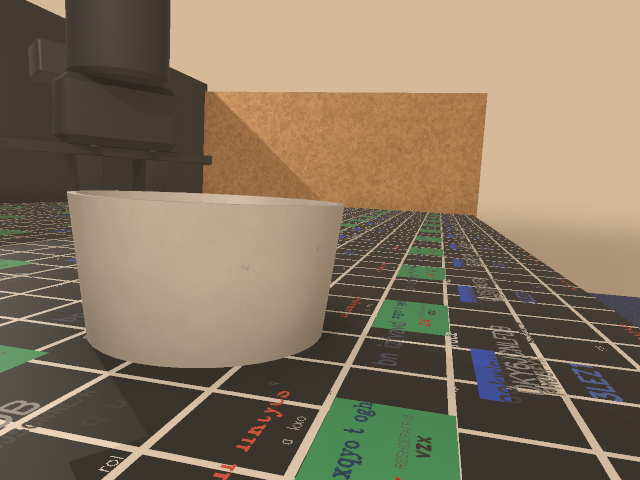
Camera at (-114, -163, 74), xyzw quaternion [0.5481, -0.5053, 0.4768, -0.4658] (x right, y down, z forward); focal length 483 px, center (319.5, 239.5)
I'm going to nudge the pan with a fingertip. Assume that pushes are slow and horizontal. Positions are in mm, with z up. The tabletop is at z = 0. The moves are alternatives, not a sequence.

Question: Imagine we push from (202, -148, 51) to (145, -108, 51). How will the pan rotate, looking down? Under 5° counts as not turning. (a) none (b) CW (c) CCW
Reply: a

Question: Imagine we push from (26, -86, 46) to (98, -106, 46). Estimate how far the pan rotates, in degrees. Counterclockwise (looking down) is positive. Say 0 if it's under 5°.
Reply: 9

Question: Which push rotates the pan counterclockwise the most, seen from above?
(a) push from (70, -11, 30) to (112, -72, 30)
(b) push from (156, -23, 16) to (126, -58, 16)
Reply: (b)
